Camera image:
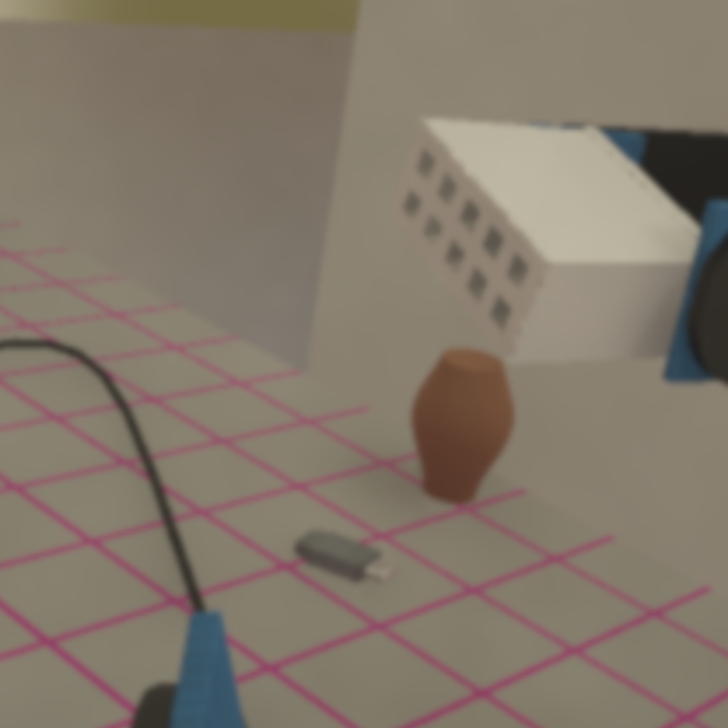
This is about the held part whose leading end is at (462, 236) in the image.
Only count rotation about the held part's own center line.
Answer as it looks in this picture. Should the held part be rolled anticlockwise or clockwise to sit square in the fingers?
Anticlockwise

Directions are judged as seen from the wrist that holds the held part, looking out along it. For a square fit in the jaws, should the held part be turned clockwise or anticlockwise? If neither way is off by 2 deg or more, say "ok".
Clockwise
